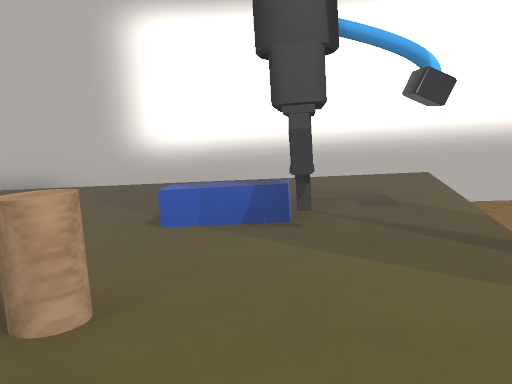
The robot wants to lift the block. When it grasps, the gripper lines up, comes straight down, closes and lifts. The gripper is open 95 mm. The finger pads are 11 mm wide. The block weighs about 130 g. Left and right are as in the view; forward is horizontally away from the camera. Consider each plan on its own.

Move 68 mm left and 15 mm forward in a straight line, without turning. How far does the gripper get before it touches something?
All the way

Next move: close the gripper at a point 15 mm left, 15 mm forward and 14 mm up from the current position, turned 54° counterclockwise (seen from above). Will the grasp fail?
Yes.

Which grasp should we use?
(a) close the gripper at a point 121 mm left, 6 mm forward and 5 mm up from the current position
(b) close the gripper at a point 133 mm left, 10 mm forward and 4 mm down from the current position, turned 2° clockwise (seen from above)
(a)

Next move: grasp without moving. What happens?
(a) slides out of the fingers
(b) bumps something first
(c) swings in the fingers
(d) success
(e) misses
e

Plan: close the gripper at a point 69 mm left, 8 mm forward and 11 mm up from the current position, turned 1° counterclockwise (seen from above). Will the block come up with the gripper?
Yes

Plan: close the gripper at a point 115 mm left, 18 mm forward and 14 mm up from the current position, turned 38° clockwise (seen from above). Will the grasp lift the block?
No

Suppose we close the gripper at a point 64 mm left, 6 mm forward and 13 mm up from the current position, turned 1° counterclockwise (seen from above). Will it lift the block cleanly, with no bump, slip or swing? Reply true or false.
true

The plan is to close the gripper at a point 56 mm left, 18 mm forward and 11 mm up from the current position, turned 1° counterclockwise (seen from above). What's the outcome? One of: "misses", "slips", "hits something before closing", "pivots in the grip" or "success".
success

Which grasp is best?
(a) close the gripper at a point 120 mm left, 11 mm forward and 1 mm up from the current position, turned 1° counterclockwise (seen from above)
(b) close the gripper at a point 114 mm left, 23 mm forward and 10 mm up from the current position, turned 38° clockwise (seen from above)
(a)

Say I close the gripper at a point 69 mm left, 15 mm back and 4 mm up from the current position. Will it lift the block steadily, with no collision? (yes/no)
yes

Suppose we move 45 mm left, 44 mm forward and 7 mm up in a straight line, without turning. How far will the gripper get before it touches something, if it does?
About 40 mm
